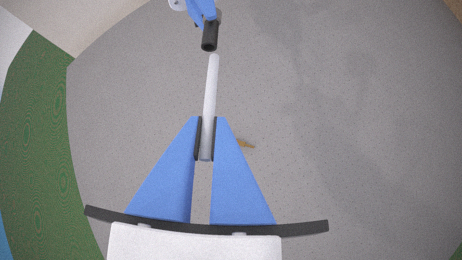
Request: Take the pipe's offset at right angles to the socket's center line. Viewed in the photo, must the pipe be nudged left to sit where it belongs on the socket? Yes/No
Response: Yes
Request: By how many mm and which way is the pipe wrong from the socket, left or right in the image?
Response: 5 mm right
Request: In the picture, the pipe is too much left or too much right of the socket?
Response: Too much right
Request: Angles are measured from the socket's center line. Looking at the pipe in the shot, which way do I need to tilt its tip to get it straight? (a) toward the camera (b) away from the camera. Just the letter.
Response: a
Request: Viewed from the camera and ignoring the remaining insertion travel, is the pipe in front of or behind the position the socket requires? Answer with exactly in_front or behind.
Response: behind
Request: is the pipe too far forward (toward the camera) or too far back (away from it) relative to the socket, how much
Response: too far back, 11 mm
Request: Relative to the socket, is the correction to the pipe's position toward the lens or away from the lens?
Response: Toward the lens
